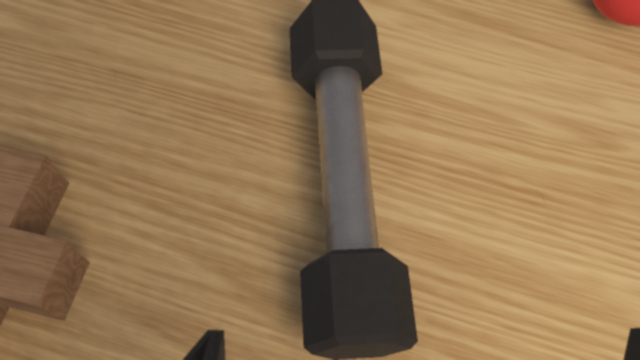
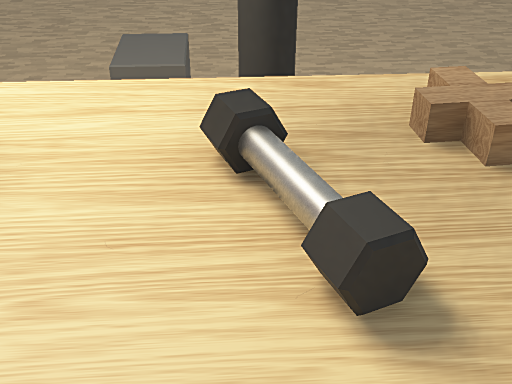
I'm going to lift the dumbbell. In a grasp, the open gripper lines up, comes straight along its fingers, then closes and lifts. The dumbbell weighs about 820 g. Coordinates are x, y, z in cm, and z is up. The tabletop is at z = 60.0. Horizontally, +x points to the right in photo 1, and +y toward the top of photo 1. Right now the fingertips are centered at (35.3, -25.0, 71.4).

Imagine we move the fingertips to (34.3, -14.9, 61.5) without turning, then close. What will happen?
It's held firmly, and lifts cleanly.
